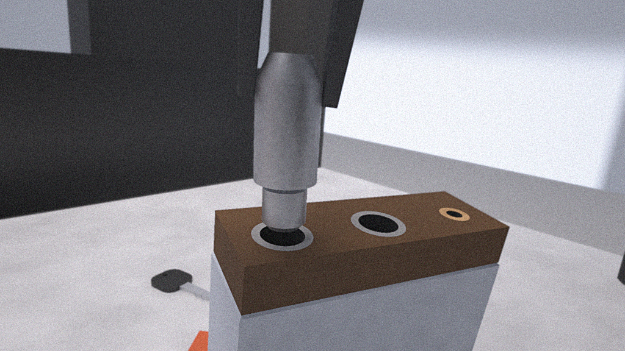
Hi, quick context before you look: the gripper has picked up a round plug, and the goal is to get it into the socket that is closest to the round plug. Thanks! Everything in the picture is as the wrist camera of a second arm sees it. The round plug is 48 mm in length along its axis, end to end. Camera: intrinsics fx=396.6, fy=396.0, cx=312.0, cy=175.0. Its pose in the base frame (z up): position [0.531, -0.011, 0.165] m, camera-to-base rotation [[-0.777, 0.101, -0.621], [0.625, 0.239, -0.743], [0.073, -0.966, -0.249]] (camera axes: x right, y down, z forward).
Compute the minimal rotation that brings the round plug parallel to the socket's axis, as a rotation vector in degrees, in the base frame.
[-5, -1, 0]
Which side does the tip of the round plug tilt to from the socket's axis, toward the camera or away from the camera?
Toward
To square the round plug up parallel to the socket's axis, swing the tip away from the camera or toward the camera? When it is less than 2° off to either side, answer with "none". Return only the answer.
Away
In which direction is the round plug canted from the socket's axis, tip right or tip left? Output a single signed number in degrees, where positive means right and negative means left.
3
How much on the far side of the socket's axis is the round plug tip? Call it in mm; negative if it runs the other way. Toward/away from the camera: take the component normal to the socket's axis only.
-0.1
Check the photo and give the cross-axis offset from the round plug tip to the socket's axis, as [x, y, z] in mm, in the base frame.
[0.0, -0.1, 0.0]
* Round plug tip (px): x=283, y=225
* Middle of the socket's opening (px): x=282, y=234
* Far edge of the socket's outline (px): x=283, y=224
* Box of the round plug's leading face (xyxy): [268, 219, 298, 232]
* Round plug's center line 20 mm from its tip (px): x=286, y=159
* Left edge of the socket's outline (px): x=259, y=232
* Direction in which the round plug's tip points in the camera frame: [-0.06, 0.96, 0.28]
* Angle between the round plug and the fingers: 8°
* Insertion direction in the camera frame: [-0.12, 0.93, 0.34]
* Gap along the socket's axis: 3.0 mm
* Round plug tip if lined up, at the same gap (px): x=283, y=225
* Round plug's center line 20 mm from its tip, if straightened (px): x=290, y=161
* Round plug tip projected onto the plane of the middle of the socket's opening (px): x=282, y=234
